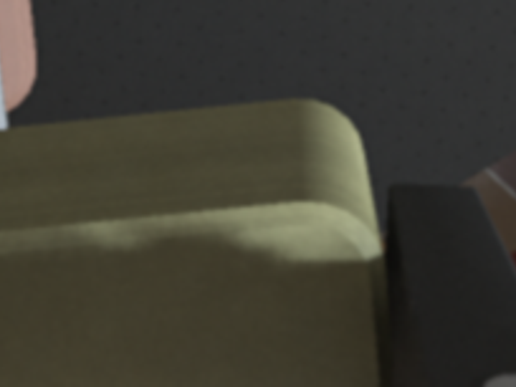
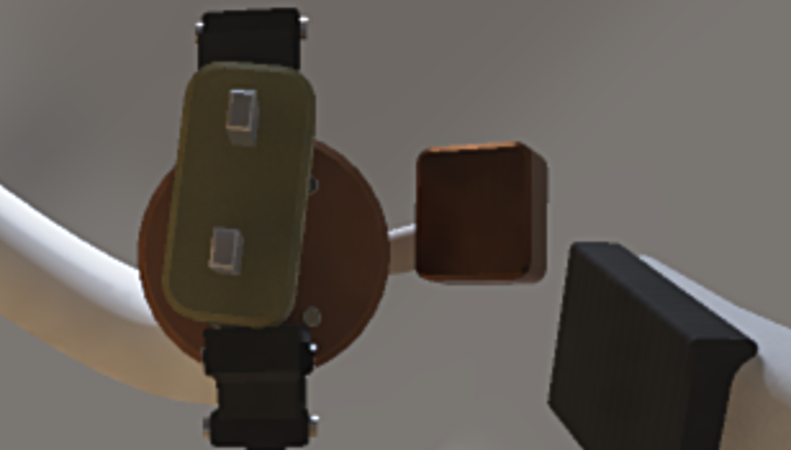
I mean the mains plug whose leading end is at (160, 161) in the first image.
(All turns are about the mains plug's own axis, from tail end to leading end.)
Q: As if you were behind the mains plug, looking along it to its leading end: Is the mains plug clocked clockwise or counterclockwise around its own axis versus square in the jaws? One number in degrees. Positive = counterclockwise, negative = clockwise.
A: 8

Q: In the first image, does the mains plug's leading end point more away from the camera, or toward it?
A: Away

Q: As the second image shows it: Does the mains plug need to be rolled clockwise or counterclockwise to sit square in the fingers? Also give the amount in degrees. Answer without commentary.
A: 8° counterclockwise

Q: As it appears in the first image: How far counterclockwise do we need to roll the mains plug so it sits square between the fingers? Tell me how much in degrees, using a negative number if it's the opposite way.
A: -8

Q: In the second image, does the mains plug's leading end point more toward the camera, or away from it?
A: Toward
